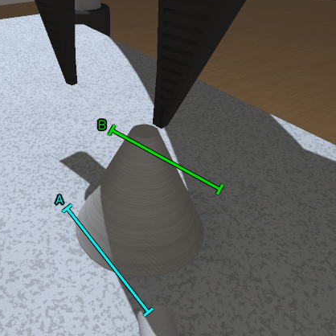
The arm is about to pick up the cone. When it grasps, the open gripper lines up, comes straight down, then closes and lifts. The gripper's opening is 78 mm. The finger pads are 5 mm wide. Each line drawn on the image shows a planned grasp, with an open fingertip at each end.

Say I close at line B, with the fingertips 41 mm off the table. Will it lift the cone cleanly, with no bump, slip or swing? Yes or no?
No
